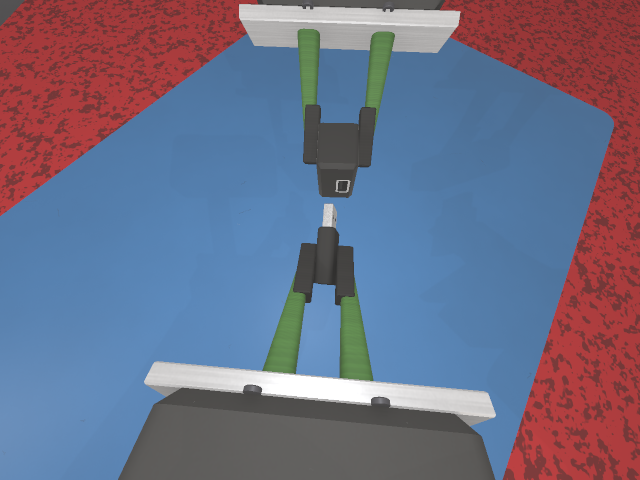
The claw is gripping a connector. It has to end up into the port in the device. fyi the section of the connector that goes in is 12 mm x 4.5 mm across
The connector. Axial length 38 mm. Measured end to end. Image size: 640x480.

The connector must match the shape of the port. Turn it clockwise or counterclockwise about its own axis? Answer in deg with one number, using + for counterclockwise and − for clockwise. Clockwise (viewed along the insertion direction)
-11

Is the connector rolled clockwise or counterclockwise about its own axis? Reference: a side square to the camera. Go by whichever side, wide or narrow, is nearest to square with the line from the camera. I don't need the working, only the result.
counterclockwise

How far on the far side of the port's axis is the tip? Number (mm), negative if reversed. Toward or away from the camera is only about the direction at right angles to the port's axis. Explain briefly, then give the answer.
Tip at (330, 207), port at (342, 186)
Gap along the axis ≈ 13.3 mm
Pushed straight in, it lands at (331, 183)
Its miss has a component of 2.8 px to the near side
Scale that way ≈ 0.87 px/mm
Offset = 2.8 / 0.87 = 3.2 mm
=> -3.2

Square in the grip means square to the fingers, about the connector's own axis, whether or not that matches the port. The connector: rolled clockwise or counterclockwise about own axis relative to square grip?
counterclockwise

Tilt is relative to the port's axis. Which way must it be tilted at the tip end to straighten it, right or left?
left

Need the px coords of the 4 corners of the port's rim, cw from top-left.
(338, 180), (348, 181), (346, 191), (337, 191)

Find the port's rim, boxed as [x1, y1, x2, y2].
[337, 180, 348, 191]

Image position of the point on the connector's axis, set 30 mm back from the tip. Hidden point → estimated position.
(326, 267)

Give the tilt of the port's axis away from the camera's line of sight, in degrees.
64°

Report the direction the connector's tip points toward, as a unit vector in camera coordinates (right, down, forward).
[0.08, -0.98, 0.21]

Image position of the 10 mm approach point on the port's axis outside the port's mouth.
(342, 204)

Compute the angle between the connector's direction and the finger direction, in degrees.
33°

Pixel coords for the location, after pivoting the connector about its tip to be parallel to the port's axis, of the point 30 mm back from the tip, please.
(328, 267)

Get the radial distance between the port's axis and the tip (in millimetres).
6.5 mm
